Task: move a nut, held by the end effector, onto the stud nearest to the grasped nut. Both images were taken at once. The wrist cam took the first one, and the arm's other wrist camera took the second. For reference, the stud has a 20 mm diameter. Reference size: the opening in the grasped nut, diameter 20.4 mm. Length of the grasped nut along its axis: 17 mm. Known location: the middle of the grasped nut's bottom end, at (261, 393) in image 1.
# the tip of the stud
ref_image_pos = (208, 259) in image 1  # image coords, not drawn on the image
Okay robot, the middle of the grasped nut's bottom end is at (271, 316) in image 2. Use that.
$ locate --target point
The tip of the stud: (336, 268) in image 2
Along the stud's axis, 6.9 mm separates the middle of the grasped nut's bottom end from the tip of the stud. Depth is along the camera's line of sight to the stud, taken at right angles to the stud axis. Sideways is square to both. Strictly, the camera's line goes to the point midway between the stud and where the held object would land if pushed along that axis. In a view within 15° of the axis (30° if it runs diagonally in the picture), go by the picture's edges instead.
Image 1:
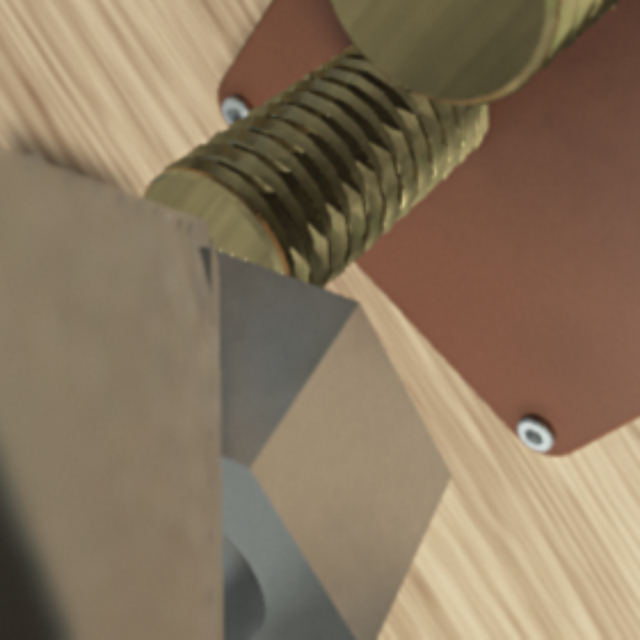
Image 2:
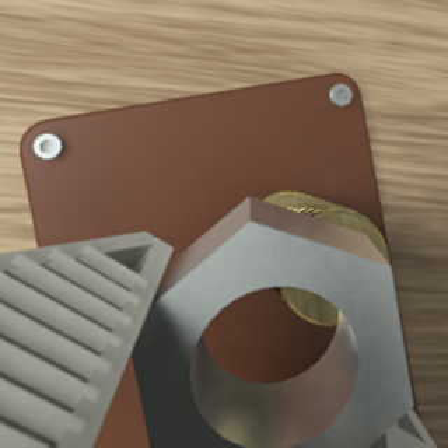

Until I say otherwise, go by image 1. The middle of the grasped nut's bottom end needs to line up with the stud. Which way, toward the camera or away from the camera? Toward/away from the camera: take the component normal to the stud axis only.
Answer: away
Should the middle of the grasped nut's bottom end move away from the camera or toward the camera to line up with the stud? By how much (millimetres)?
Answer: 3 mm away
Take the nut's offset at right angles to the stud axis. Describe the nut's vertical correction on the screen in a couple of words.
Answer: Move it up
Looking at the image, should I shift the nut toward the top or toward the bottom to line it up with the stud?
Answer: Shift it toward the top of the image.
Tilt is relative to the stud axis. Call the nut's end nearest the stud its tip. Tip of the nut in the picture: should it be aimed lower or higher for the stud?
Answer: lower
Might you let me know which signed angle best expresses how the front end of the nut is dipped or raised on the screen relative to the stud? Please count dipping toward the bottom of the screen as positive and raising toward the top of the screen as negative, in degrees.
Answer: -9°
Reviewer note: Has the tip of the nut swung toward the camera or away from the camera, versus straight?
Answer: The tip has swung 4° away from the camera.
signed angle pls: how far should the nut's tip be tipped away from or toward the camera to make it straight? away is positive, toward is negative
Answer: -4°
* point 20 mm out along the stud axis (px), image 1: (44, 388)
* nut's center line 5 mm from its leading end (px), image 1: (232, 435)
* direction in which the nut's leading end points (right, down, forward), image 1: [0.40, -0.49, 0.78]
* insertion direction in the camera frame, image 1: [0.55, -0.41, 0.73]
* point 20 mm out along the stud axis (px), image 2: (378, 297)
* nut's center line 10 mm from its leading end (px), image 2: (274, 344)
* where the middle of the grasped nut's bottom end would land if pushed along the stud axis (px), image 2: (263, 304)
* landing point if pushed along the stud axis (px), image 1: (308, 347)
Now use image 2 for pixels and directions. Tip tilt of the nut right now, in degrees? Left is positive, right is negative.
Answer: -8°
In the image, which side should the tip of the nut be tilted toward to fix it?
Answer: Left
